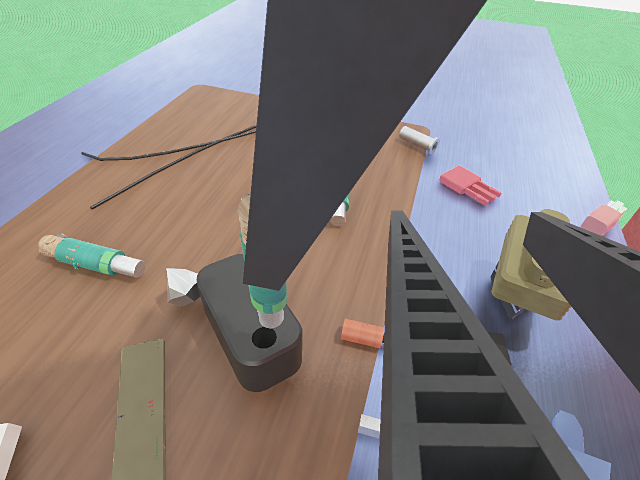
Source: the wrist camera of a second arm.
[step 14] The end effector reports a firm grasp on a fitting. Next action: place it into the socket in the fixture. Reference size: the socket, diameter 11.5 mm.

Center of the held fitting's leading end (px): (271, 317)
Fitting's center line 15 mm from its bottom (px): (269, 297)
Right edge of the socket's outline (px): (276, 336)
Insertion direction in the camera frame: [-0.04, 0.71, 0.70]
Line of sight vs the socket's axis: 32 degrees
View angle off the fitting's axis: 32 degrees
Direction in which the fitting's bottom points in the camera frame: [-0.03, 0.68, 0.74]
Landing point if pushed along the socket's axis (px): (272, 339)
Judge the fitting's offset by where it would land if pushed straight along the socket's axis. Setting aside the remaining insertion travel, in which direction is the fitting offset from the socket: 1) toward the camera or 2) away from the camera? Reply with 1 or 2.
1
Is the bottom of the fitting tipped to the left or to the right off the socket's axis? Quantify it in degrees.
Right, 1 degree
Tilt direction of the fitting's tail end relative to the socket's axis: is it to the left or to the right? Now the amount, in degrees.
Left, 1 degree
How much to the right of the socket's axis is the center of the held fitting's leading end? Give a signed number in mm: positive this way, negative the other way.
4
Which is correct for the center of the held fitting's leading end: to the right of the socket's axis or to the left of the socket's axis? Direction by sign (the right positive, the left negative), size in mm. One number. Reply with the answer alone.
4
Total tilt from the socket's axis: 3 degrees
